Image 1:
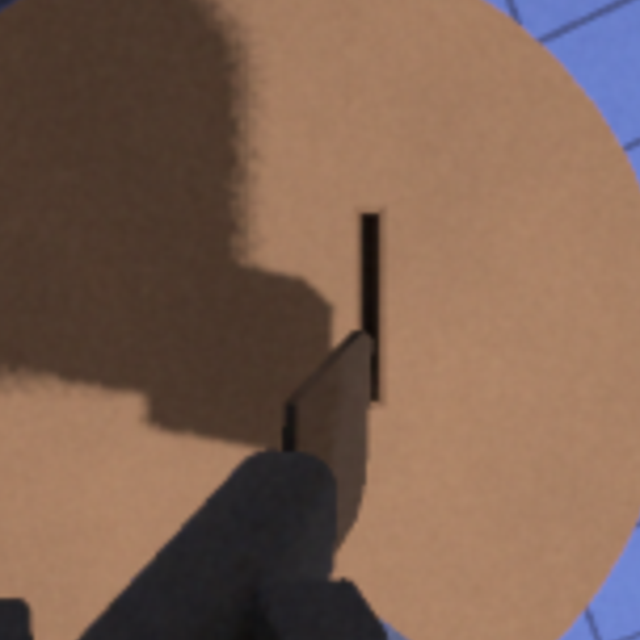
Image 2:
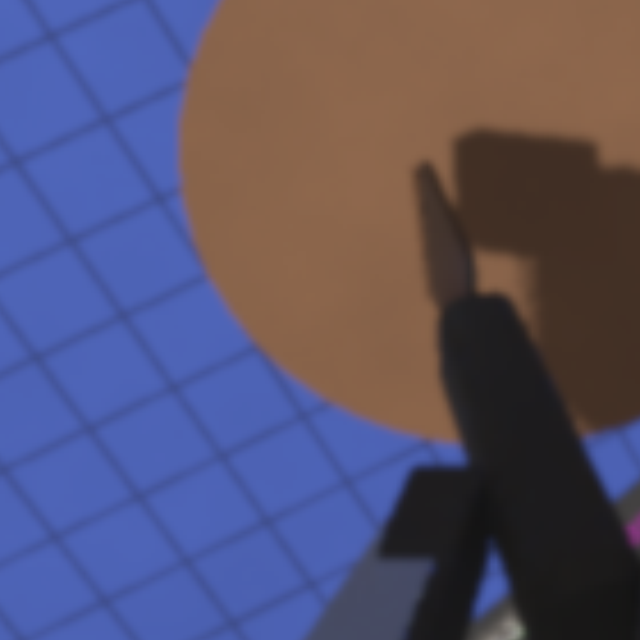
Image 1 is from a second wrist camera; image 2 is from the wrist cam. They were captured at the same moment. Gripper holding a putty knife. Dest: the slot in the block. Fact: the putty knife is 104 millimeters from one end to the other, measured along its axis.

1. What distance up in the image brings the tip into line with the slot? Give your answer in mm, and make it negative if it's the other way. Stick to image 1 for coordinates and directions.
+10.6

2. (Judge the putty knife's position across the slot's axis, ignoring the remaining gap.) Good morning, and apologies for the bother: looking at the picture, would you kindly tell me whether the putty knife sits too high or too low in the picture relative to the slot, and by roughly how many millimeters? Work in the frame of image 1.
Too low, by 10.6 mm

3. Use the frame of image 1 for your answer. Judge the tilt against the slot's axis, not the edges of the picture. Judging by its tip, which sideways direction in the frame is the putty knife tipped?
Right

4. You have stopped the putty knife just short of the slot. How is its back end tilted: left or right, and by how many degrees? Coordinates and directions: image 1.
Left, 13°

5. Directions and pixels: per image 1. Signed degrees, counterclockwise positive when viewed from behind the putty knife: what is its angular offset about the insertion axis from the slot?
-3

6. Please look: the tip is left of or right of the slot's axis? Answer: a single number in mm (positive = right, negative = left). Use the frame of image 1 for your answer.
-0.4

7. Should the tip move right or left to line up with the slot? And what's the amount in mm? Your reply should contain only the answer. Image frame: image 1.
0.4 mm right

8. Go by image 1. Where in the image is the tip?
(366,411)

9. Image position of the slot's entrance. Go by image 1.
(370,310)

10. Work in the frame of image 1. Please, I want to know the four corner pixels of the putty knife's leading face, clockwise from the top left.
(366,340), (372,341), (366,479), (361,479)

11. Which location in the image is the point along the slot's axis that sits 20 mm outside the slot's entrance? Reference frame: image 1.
(378,339)

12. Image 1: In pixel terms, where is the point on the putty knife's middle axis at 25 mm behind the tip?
(328,463)

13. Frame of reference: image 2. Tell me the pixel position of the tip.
(424,212)

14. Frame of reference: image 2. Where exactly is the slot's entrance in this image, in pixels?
(430,234)

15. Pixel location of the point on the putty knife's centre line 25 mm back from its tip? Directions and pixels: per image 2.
(450,274)

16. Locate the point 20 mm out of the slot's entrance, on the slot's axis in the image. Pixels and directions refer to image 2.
(421,286)

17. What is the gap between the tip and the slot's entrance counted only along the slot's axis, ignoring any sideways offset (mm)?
13.7

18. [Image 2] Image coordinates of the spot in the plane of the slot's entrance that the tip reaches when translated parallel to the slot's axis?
(430,181)

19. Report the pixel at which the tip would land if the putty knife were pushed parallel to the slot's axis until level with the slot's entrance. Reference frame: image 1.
(361,387)
